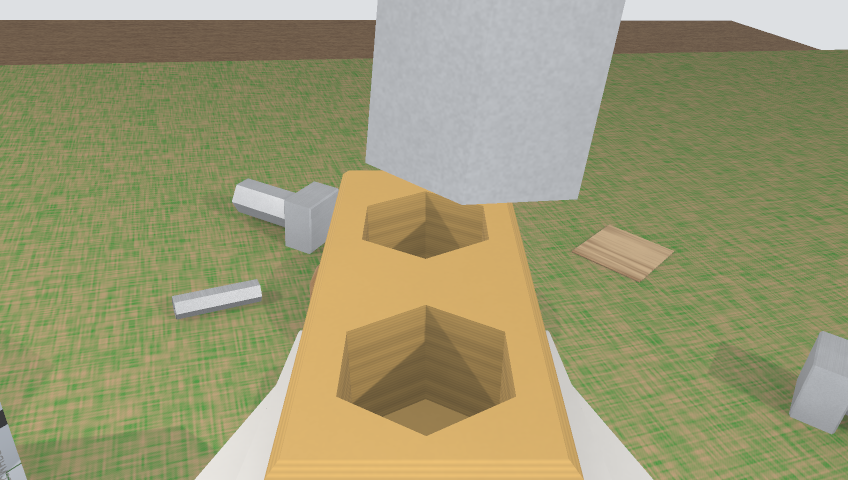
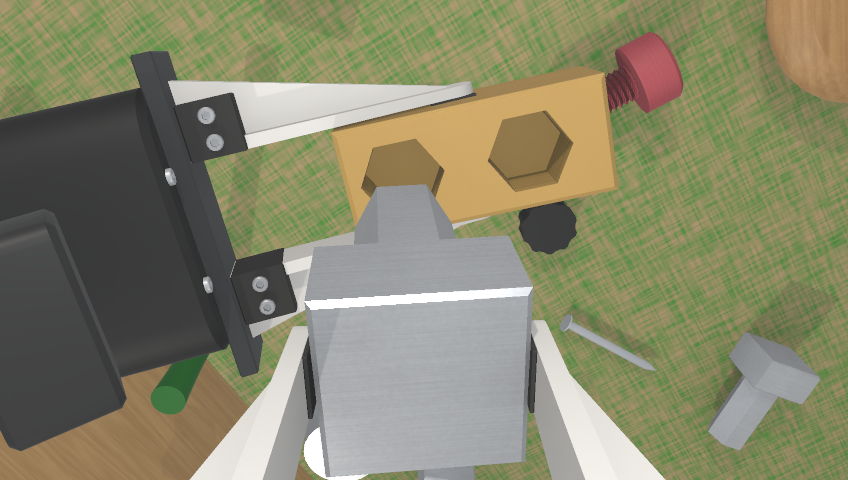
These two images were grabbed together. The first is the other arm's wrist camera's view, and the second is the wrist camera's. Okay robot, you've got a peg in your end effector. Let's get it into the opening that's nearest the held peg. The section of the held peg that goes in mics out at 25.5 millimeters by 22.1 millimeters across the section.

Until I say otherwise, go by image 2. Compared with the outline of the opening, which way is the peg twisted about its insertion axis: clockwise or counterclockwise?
It's twisted clockwise.
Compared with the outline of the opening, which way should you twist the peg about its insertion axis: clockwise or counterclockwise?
Twist it counterclockwise.
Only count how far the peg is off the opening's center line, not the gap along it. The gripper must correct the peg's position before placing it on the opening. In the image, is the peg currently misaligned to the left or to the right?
To the right
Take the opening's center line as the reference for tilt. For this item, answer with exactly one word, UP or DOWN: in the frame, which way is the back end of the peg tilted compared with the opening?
DOWN
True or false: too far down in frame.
True
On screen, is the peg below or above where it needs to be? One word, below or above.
below
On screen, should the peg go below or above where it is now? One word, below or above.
above
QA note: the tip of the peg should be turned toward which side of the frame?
Right
